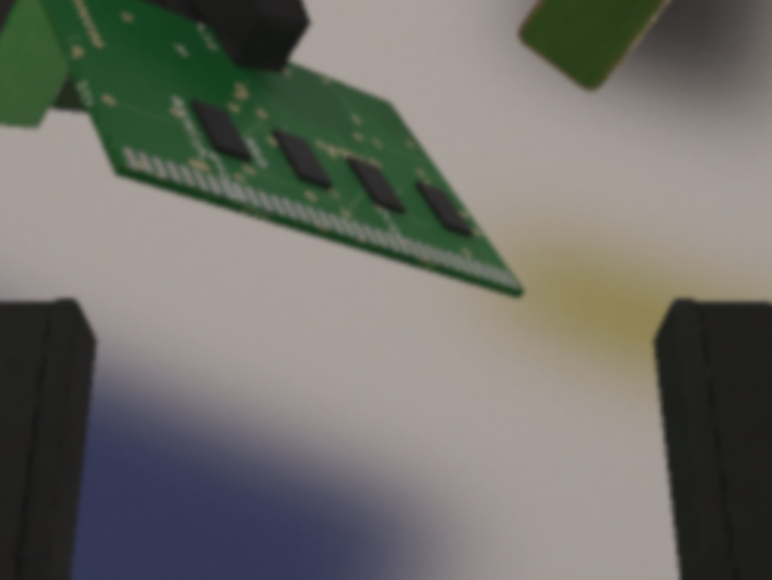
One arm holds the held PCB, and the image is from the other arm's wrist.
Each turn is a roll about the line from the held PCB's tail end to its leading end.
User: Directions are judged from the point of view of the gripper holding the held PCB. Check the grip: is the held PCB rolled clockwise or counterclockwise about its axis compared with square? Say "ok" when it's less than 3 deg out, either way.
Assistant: counterclockwise

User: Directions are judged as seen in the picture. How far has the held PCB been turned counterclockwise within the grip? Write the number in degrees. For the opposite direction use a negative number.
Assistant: -8

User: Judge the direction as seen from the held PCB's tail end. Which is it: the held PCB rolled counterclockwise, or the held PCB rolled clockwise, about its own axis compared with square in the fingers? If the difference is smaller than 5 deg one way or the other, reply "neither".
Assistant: counterclockwise
